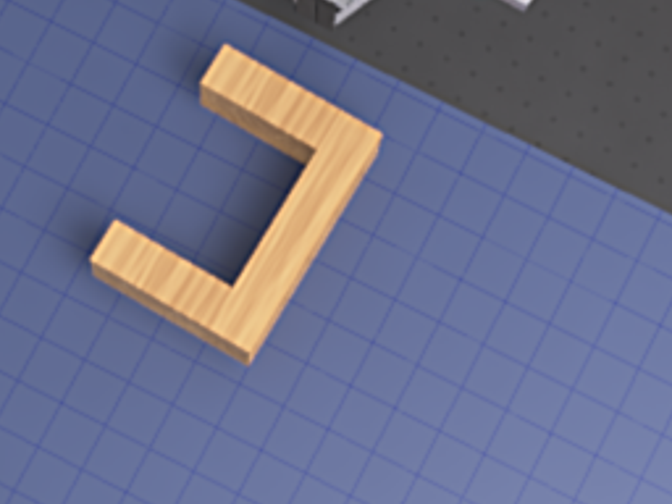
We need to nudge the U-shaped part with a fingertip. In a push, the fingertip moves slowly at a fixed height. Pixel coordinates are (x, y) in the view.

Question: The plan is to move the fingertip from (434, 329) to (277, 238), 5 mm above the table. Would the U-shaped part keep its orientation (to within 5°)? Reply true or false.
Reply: true

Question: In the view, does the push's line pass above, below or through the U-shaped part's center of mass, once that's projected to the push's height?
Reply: Through it

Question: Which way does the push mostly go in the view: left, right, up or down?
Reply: left
